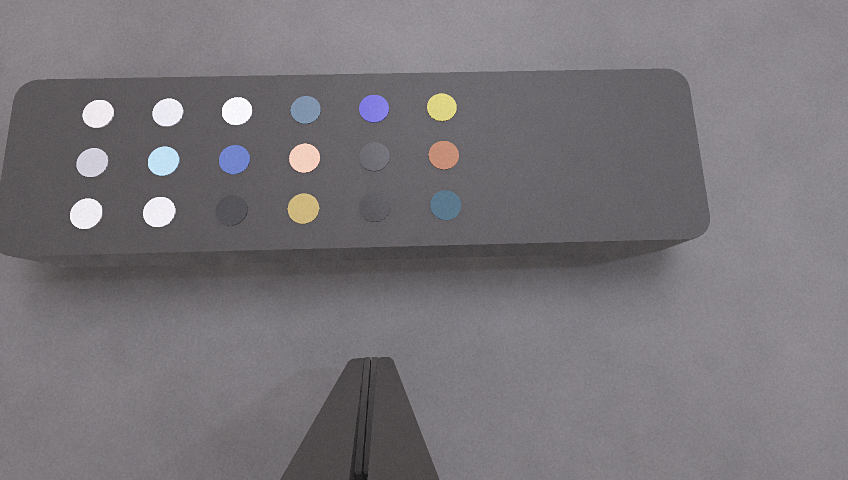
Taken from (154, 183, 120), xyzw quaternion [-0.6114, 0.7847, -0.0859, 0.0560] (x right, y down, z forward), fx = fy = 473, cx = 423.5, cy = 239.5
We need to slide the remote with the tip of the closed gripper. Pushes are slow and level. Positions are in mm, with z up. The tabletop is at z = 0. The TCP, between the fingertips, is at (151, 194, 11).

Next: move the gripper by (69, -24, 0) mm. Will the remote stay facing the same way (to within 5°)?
No

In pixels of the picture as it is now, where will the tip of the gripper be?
(403, 68)

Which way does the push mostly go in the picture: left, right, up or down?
up

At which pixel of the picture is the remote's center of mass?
(361, 170)

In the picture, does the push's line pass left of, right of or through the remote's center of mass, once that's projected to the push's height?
Right of it

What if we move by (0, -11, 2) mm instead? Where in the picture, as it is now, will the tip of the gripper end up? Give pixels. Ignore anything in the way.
(418, 352)
